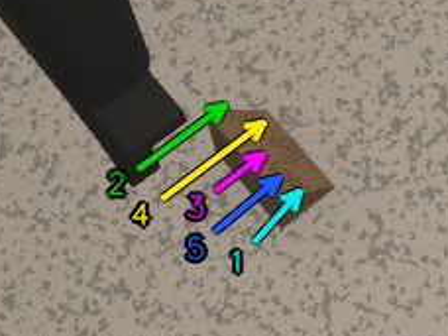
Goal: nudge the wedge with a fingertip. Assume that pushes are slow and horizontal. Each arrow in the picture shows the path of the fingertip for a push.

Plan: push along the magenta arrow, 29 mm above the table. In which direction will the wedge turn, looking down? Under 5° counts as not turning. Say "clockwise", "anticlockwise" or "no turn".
no turn
